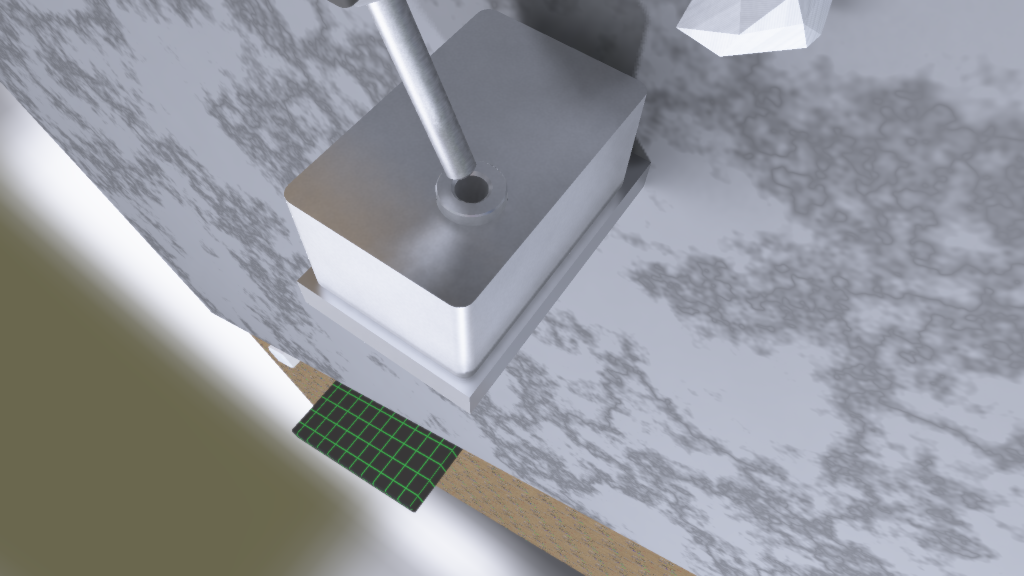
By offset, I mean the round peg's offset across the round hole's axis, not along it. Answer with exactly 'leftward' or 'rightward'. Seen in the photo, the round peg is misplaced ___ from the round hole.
leftward
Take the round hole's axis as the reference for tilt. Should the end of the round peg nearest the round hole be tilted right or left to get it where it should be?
left
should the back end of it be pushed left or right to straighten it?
right
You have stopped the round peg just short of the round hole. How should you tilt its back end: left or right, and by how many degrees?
Right, 19°
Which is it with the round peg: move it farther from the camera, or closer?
Move it closer to the camera, 0.8 mm.
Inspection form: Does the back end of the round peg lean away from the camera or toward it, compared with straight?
The back end leans 17° away from the camera.
